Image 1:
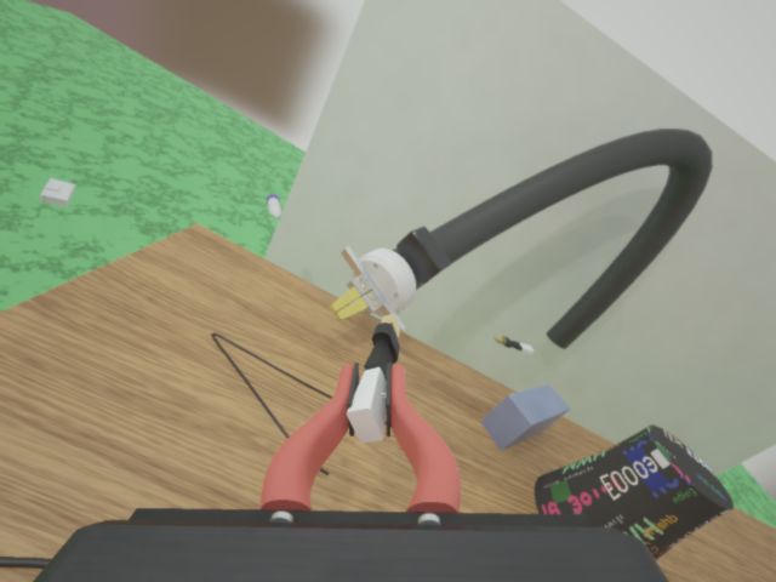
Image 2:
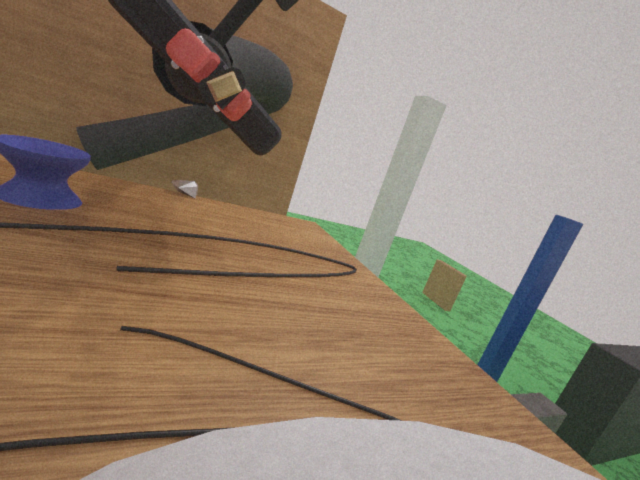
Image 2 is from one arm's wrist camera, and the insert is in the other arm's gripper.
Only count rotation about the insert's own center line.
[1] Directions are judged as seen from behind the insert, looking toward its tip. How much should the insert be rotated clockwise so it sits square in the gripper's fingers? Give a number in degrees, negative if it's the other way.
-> 20
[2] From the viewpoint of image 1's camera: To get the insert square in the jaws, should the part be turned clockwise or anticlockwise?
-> clockwise
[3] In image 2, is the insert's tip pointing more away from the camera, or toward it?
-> toward
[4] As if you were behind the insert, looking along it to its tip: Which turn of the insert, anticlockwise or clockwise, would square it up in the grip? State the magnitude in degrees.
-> 20 deg clockwise
